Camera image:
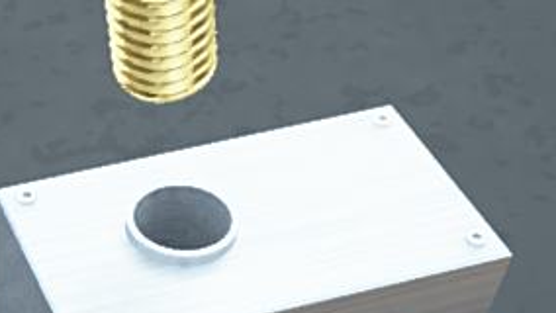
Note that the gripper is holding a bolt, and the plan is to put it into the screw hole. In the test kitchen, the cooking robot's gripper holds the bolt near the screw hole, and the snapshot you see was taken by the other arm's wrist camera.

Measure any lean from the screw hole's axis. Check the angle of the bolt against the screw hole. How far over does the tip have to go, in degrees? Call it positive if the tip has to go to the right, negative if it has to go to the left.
-8°
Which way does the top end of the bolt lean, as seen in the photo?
Left
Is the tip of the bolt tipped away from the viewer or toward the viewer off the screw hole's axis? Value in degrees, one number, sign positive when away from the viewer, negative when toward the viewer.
13
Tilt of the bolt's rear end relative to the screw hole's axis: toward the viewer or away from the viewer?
Toward
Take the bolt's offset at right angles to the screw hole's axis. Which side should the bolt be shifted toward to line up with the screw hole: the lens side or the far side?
the lens side
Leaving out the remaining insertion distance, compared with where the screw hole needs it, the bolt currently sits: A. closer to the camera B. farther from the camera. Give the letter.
B
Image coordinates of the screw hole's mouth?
[182, 217]
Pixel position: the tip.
[165, 65]
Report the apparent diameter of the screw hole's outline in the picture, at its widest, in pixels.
100
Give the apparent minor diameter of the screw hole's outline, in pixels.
66
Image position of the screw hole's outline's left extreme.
[132, 211]
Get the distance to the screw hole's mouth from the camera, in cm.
28.4 cm
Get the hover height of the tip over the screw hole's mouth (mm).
32
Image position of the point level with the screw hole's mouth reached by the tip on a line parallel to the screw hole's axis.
[148, 198]
